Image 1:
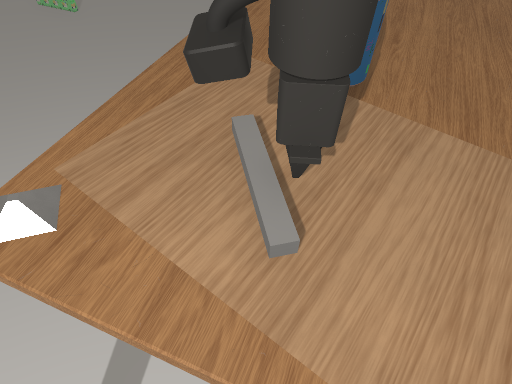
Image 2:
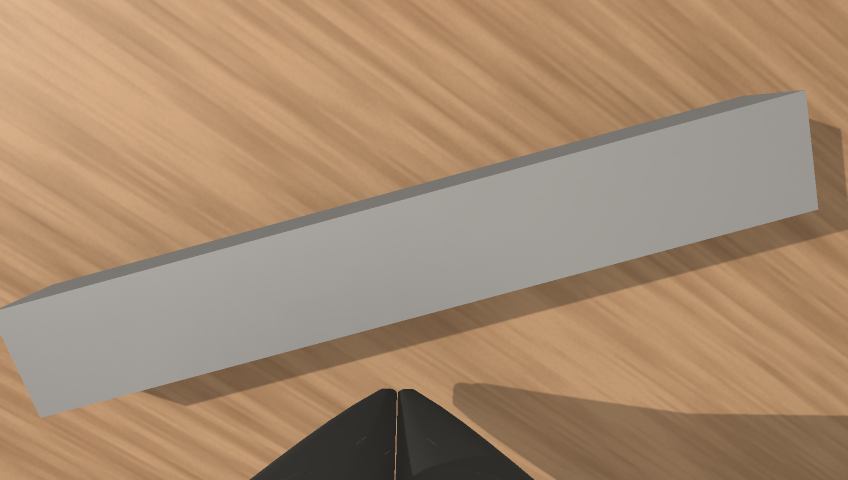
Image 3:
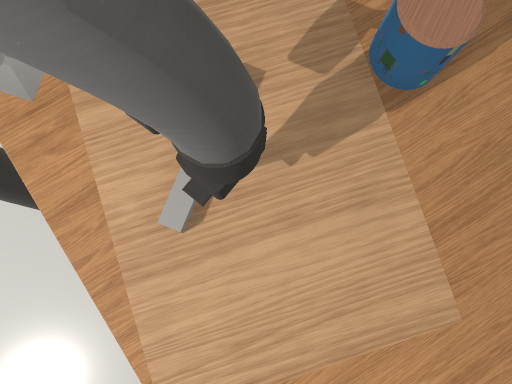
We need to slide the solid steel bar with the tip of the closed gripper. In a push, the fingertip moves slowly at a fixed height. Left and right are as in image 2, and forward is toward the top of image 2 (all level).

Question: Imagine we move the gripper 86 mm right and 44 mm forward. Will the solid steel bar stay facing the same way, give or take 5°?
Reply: Yes.
